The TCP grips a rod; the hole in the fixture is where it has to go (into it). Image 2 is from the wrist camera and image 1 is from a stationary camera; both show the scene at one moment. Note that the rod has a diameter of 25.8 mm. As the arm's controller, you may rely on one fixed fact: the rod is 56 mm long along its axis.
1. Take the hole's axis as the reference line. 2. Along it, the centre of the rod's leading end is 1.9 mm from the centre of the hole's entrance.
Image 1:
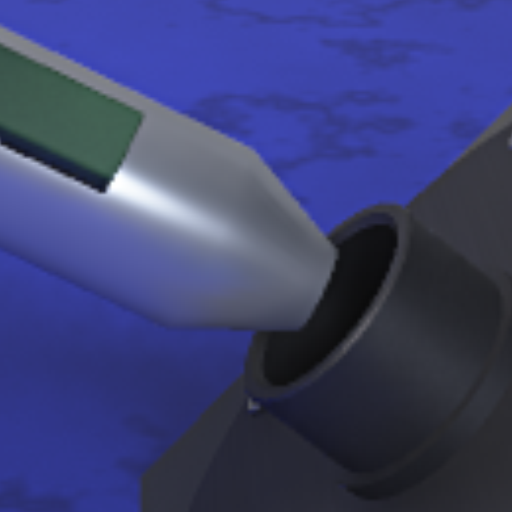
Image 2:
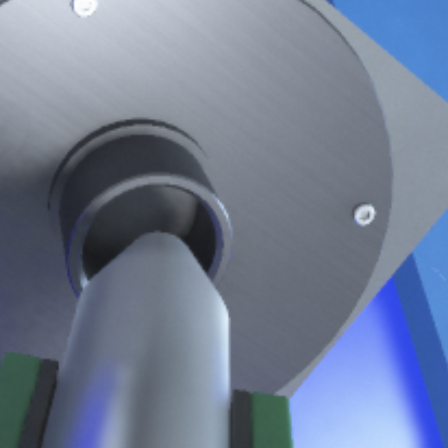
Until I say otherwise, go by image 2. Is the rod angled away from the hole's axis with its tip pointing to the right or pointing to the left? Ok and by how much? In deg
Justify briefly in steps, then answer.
Tip at (160, 258)
30 mm back along its center line: (142, 398)
If it were straight, that would be at (201, 376)
The difference has a component of 63.1 px to the left
At about 6.82 px/mm, that's 63.1 / 6.82 = 9.3 mm
Its tail end leans asin(9.3 / 30) = 18° that way, so its tip points to the right
So: 18° right
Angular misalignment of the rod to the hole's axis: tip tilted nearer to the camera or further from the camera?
Nearer
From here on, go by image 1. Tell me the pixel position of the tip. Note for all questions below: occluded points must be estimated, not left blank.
(316, 290)
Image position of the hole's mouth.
(323, 299)
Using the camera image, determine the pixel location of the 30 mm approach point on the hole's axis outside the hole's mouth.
(148, 162)
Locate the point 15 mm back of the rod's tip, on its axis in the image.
(213, 240)
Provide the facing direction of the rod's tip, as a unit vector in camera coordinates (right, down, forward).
[0.90, 0.43, 0.09]
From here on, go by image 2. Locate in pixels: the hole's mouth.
(151, 253)
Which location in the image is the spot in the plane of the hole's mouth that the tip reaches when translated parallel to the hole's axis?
(158, 252)
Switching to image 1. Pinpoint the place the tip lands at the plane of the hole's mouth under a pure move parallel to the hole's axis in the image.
(327, 298)
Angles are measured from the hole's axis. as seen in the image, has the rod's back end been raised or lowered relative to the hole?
it's been lowered.
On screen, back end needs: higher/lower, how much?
Higher, 12°
